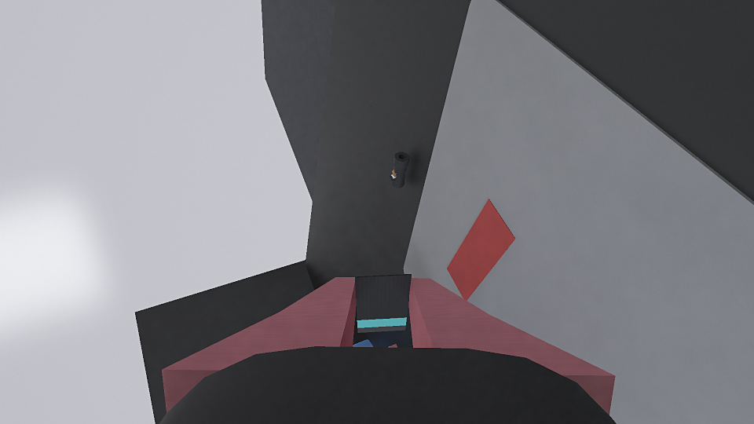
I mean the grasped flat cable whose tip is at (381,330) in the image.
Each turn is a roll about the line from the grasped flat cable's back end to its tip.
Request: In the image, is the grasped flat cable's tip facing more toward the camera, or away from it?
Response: Away
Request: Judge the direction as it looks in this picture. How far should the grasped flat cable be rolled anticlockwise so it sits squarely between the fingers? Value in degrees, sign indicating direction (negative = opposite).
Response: -4.3
